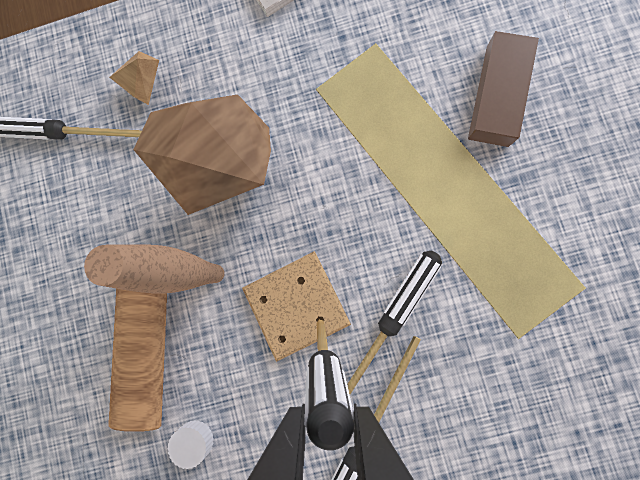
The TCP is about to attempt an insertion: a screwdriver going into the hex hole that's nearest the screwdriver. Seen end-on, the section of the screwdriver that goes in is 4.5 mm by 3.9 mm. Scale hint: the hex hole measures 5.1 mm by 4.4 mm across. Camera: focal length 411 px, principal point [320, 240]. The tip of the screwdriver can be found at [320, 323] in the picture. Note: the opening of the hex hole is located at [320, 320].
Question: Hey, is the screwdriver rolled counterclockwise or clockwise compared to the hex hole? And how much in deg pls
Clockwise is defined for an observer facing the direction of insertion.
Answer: Can't tell exactly from this view: probably between 23° clockwise and 8° counterclockwise. A closer look or another angle would help.
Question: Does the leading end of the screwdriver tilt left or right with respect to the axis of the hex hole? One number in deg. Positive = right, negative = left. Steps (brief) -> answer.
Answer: Leading end at [320, 323]
50 mm back along its center line: [322, 348]
If it were straight, that would be at [310, 334]
The difference has a component of 12.3 px right
At about 2.28 px/mm, that's 12.3 / 2.28 = 5.4 mm
Its tail end leans asin(5.4 / 50) = 6° that way, so its leading end points left
Final answer: -6
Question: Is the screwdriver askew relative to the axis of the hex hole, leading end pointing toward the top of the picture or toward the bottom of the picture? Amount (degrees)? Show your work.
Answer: Leading end at [320, 323]
50 mm back along its center line: [322, 348]
If it were straight, that would be at [310, 334]
The difference has a component of 14.9 px toward the bottom of the picture
At about 2.34 px/mm, that's 14.9 / 2.34 = 6.4 mm
Its tail end leans asin(6.4 / 50) = 7° that way, so its leading end points toward the top of the picture
Final answer: Up, 7°
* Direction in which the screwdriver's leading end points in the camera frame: [-0.02, -0.02, 1.00]
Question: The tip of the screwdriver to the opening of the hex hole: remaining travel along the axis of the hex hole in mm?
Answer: Hard to tell from nearly end-on: probably 0 to 23 mm. A side view would settle it.
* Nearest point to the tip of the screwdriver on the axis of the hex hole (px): [318, 321]
